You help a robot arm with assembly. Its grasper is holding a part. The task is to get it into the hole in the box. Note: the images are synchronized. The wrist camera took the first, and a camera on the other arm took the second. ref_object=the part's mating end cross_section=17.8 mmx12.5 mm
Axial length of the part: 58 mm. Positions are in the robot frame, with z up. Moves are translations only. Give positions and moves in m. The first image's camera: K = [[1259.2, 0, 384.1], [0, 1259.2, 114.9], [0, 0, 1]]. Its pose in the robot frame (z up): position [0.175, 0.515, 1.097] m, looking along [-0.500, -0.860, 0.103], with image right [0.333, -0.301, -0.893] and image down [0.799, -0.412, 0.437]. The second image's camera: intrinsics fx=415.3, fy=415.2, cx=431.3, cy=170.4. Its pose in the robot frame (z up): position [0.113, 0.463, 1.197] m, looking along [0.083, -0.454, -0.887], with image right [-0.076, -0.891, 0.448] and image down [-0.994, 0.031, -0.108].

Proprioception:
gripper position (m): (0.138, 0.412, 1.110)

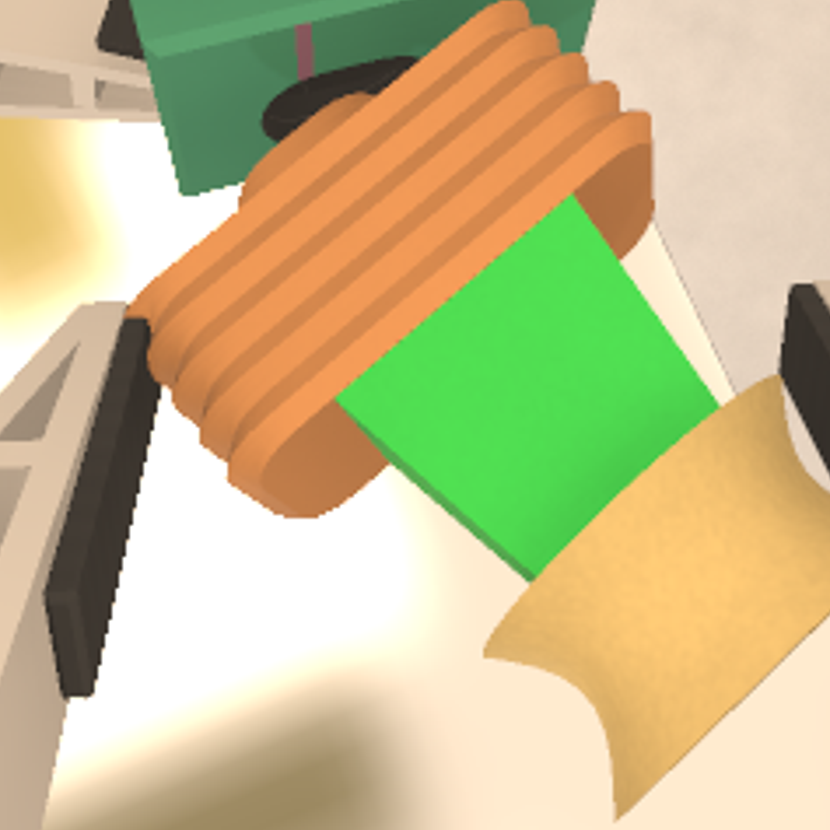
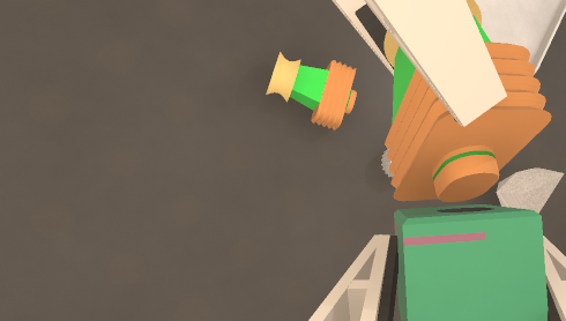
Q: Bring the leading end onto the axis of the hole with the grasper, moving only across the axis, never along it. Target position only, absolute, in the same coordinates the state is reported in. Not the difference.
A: (0.138, 0.410, 1.105)
